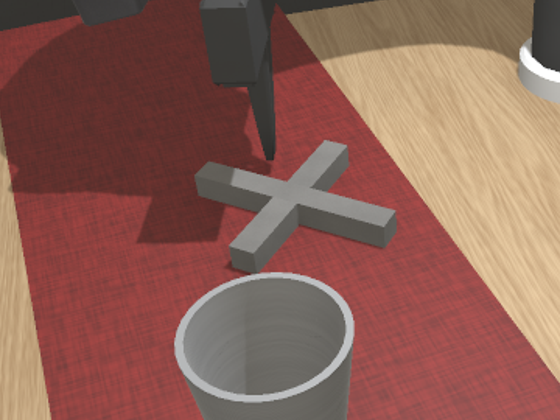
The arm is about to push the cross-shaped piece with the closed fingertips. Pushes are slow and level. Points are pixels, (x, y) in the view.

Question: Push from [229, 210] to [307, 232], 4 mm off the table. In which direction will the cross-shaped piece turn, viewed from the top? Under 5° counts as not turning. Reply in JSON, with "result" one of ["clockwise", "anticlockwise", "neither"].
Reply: {"result": "anticlockwise"}
